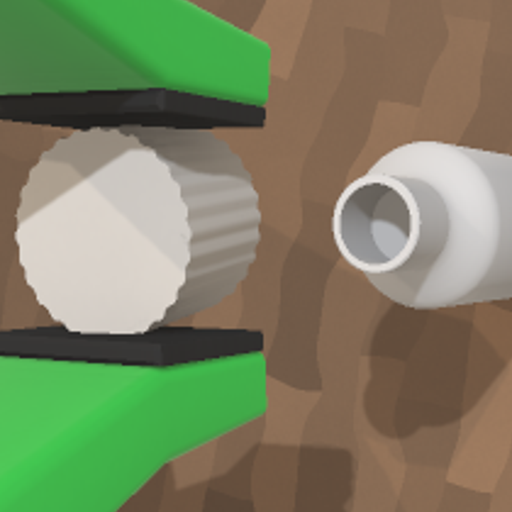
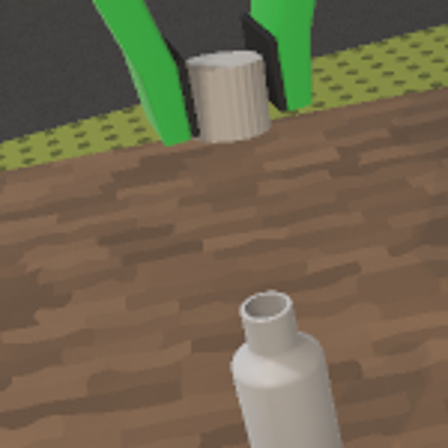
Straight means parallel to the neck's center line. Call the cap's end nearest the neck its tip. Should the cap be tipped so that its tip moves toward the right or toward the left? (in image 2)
Its tip should move toward the right.

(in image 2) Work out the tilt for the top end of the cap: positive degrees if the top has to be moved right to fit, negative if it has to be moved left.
-4°

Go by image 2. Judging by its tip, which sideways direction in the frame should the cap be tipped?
Right

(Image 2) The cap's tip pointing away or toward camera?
toward

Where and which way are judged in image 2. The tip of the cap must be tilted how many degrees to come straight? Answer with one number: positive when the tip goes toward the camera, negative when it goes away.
-9°

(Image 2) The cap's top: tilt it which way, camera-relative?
Toward the camera.
